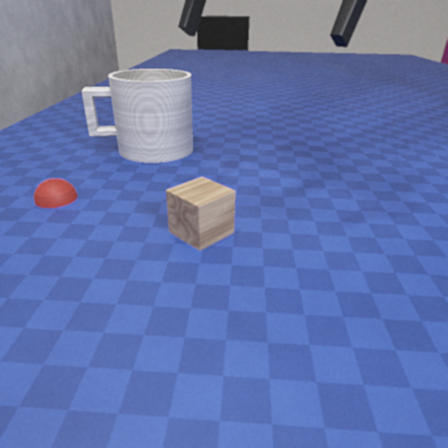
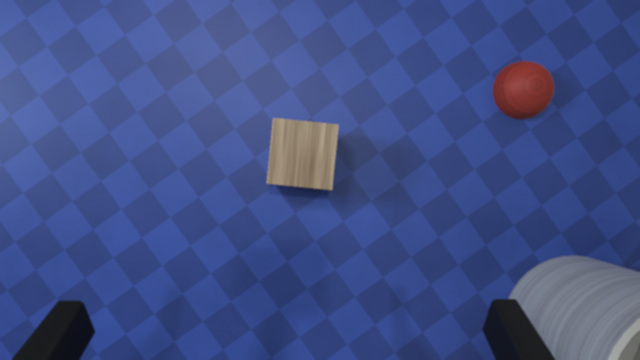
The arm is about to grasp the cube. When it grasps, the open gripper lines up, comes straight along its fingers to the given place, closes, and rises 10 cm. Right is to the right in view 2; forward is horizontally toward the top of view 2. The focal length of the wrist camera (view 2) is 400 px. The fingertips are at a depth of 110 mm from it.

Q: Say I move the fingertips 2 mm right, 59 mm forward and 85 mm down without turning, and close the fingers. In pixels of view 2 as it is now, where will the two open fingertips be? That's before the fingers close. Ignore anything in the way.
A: (191, 134) and (416, 135)

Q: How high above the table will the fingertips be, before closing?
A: 40 mm

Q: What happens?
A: The fingers miss it, and close on air.

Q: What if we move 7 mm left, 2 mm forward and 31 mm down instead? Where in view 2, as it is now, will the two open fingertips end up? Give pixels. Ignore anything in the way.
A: (120, 280) and (429, 279)

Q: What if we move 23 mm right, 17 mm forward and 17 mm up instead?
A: (147, 270) and (614, 269)

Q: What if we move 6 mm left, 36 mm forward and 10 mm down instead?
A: (87, 186) and (451, 186)

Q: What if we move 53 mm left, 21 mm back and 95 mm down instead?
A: (89, 293) and (303, 293)

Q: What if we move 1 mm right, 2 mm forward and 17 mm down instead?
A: (121, 293) and (466, 292)

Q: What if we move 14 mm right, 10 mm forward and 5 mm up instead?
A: (133, 284) and (545, 283)
